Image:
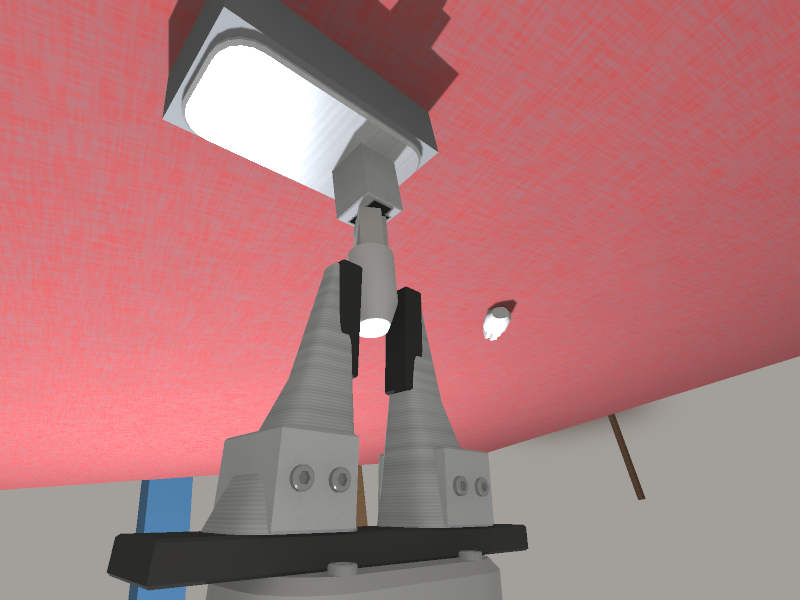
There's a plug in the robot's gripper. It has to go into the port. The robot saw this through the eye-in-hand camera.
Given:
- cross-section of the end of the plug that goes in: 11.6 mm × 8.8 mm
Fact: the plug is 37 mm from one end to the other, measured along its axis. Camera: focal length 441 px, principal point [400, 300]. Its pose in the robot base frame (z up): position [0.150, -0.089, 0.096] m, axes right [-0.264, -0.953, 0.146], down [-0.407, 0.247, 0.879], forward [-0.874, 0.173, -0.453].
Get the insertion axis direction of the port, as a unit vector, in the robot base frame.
[0.00, 0.00, -1.00]
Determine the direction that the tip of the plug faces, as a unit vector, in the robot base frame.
[-0.07, -0.04, -1.00]
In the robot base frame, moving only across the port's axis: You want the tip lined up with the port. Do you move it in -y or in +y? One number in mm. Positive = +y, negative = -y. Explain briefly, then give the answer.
Move right ≈ 1.2 mm, along [-0.24, -0.97, 0.00]
Move away from the camera ≈ -1.1 mm, along [-0.97, 0.24, 0.00]
y: 1.2 × -0.97 + -1.1 × 0.24 = -1.4 mm
Final answer: -1.4
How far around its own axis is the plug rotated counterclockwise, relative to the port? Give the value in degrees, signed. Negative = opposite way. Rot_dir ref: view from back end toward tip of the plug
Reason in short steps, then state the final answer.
Across its tip, its midline runs from [352, 218] to [380, 220]
Matched to the port, that would run from [355, 213] to [377, 225]
So it's rolled about 30° counterclockwise
Final answer: 30
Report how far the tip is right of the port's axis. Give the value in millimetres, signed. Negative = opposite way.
-1.2
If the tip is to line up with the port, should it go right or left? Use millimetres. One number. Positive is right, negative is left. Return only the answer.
1.2
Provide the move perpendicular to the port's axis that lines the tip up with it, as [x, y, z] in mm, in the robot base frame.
[0.7, -1.5, 0.0]
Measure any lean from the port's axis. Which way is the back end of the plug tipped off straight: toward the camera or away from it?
The back end is tipped toward the camera.
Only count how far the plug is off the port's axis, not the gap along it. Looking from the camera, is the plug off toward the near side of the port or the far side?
Far side
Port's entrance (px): [370, 215]
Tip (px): [366, 219]
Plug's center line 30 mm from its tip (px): [371, 305]
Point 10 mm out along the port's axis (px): [374, 242]
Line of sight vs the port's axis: 52°
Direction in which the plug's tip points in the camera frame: [-0.08, -0.86, 0.51]
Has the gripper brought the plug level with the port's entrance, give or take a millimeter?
Yes
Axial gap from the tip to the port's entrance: 0.6 mm
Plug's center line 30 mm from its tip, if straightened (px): [378, 307]
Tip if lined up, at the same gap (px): [370, 216]
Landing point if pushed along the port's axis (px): [366, 218]
